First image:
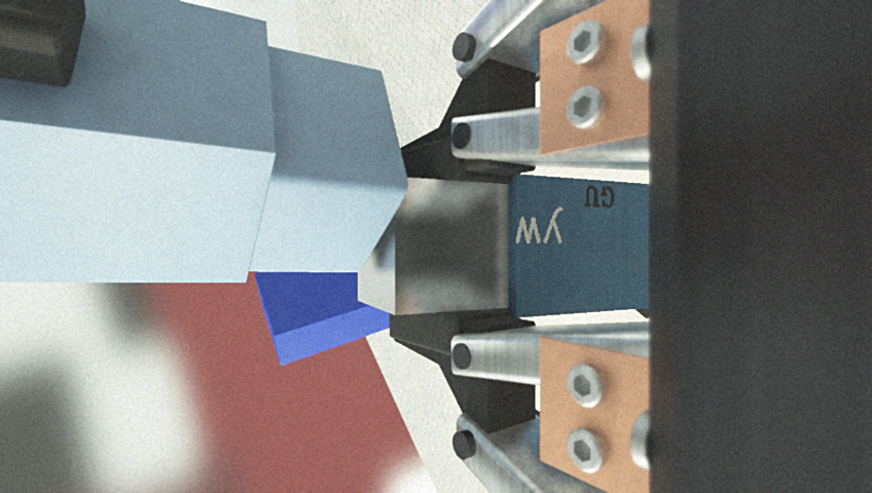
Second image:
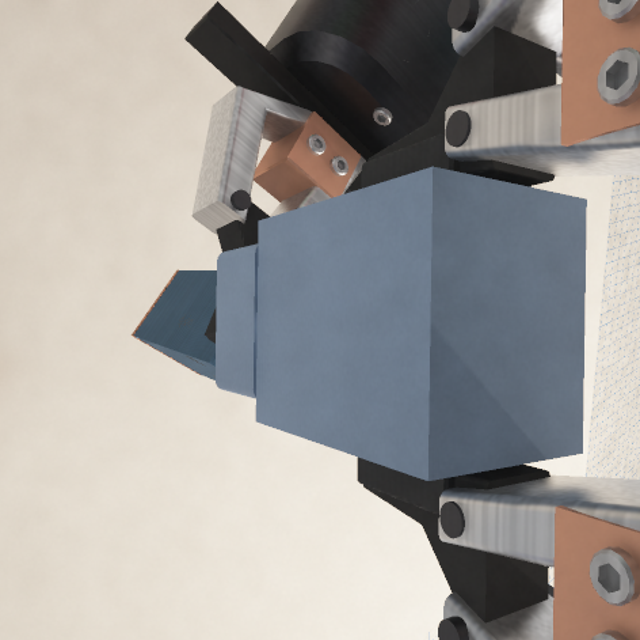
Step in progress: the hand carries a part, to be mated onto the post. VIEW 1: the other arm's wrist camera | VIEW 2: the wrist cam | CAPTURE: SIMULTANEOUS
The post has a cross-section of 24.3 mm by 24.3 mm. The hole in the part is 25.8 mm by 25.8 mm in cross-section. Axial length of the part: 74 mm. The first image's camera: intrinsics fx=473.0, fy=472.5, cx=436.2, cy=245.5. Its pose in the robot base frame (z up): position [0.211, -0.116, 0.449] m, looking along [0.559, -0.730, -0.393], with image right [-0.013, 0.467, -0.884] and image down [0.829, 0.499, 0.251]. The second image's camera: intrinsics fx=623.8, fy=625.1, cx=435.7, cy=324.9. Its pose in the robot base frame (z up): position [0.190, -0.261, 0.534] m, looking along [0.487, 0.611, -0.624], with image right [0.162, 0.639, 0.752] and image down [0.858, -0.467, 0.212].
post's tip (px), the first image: [374, 245]
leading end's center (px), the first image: [369, 175]
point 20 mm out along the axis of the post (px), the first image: [267, 245]
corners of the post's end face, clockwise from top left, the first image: [358, 191], [394, 176], [394, 315], [358, 300]
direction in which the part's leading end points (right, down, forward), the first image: [0.89, 0.04, 0.46]
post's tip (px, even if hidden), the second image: [324, 353]
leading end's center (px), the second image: [281, 321]
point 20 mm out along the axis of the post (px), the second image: [369, 363]
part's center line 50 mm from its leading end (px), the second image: [410, 323]
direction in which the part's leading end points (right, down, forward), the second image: [-0.61, -0.01, 0.79]
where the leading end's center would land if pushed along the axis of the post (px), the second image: [279, 321]
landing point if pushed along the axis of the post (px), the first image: [374, 175]
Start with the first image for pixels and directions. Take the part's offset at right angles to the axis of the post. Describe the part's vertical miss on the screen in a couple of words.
Too far up
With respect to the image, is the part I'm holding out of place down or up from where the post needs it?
up
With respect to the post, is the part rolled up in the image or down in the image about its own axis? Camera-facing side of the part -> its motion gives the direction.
up
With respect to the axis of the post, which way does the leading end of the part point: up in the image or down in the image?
down
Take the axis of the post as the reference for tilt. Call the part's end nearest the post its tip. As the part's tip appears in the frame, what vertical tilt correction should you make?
Tip tilted up
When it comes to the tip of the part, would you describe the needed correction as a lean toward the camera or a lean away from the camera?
Toward
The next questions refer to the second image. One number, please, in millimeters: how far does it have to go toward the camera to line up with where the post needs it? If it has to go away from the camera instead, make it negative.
-12.9 mm
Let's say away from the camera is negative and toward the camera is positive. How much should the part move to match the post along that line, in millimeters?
-12.9 mm
